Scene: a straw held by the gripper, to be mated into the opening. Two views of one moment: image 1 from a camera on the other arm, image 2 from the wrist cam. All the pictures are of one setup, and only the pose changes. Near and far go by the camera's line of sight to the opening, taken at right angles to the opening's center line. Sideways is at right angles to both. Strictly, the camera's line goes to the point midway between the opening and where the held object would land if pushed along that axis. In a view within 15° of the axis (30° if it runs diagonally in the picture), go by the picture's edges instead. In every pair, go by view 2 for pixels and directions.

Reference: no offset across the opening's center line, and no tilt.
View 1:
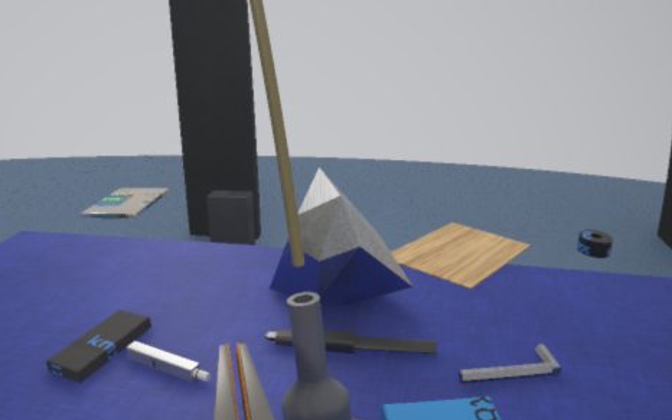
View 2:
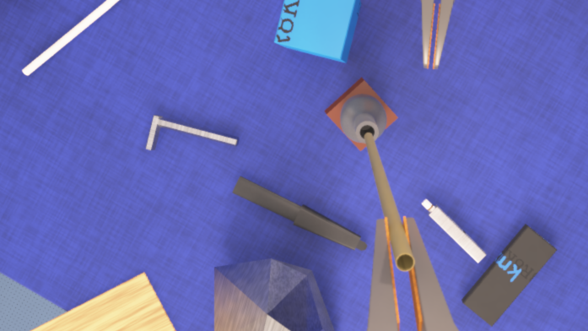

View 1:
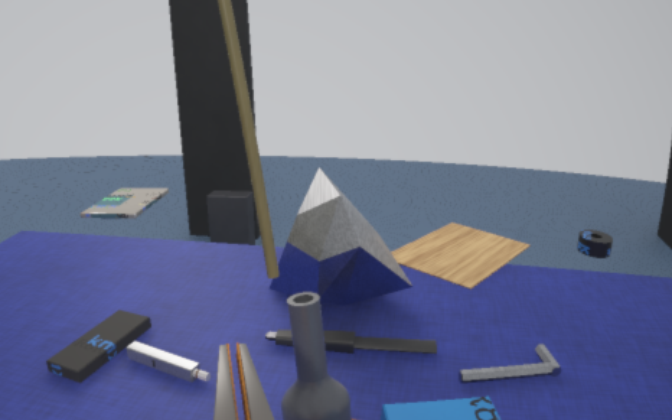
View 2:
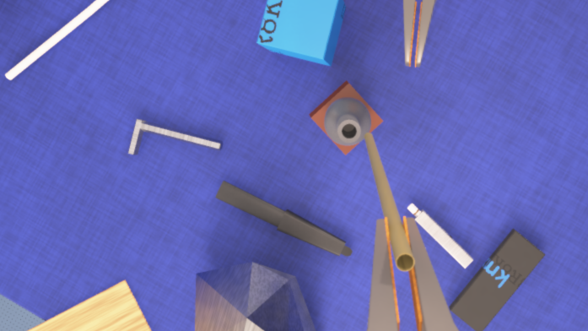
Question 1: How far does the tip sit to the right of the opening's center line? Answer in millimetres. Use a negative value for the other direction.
9.0
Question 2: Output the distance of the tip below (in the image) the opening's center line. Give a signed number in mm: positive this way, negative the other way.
1.5
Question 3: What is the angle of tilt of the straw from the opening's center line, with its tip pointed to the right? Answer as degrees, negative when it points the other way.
0
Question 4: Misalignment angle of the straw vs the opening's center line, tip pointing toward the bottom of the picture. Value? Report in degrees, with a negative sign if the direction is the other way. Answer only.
-3
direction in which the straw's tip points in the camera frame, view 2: [-0.06, -0.15, 0.99]
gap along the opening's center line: 10.1 mm

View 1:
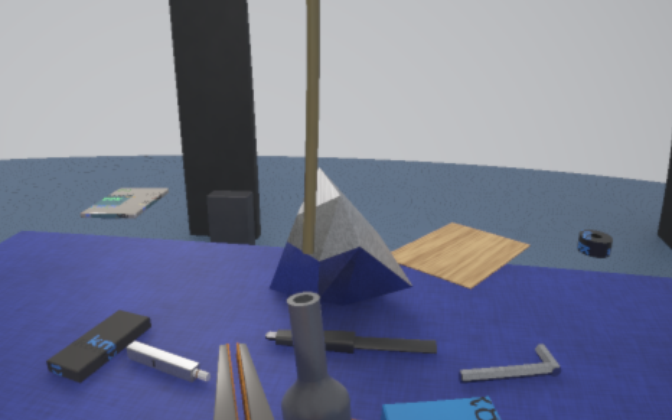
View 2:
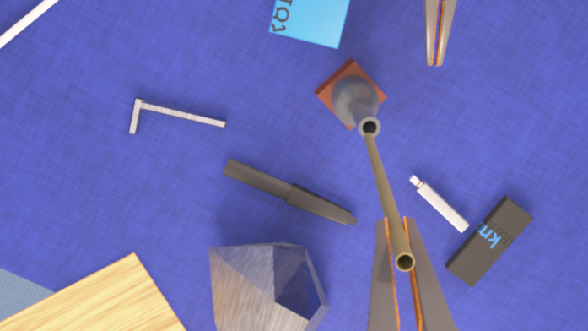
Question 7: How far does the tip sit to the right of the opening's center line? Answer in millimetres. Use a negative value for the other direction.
-2.6
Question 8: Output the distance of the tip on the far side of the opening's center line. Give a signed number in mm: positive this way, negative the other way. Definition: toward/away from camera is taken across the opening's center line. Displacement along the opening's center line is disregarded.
-2.7
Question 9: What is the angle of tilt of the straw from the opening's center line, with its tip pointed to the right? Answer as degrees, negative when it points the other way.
2
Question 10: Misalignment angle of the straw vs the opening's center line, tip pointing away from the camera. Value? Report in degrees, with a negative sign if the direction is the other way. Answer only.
12
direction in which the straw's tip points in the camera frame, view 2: [-0.06, -0.15, 0.99]
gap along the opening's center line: 17.1 mm

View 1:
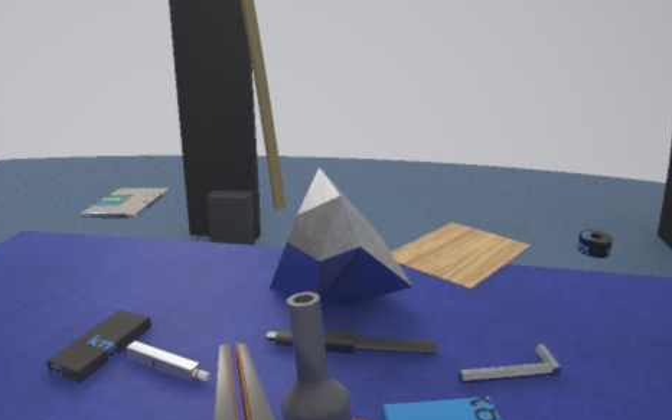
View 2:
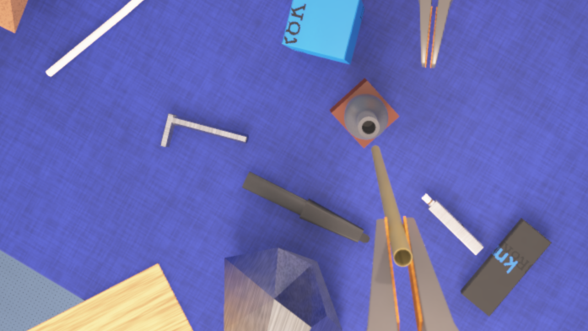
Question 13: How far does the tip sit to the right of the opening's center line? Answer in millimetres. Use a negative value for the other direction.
2.1
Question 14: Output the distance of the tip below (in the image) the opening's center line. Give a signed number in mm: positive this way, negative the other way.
6.5
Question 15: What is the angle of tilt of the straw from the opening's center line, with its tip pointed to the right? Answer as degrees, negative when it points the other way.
0
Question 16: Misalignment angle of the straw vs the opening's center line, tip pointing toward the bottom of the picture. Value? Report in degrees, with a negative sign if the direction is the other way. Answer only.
1
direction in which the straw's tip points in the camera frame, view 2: [-0.03, -0.10, 0.99]
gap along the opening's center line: 32.0 mm
